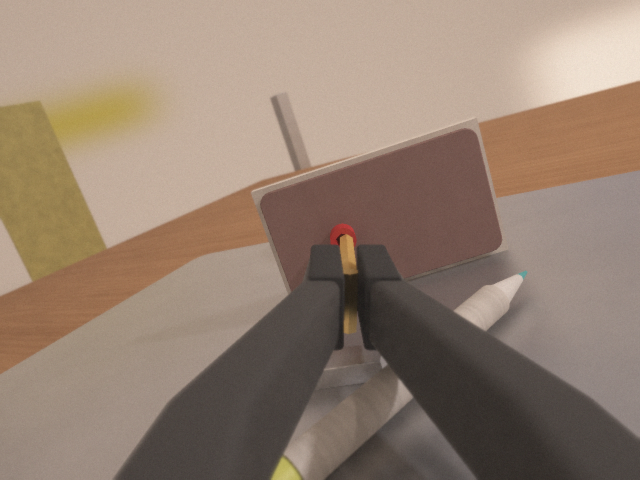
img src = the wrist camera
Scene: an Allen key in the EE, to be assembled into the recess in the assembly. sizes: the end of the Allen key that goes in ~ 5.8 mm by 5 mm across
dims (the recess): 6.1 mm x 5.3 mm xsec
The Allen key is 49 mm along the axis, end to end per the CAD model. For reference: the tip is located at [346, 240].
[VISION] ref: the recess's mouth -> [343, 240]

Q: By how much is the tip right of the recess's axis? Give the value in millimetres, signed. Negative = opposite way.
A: 1.0

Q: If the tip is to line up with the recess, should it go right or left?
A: Left

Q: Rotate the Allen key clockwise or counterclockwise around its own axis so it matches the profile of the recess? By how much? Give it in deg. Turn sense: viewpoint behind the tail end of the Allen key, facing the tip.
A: 18° counterclockwise

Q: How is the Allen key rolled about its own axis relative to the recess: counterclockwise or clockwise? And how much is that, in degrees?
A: 18° clockwise

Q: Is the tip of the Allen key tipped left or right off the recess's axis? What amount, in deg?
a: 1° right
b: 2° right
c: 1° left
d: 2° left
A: b

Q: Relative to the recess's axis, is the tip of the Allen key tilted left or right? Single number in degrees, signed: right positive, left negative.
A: 2
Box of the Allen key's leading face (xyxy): [339, 234, 352, 247]
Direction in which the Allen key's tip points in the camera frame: [0.03, -0.26, 0.97]
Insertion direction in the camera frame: [0.00, -0.25, 0.97]

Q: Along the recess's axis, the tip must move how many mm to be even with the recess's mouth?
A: Unclear from nearly end-on: probably 0 to 6 mm. A side view would help.
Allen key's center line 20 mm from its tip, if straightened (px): [349, 254]
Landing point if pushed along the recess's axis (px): [345, 239]
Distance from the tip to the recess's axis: 1.1 mm
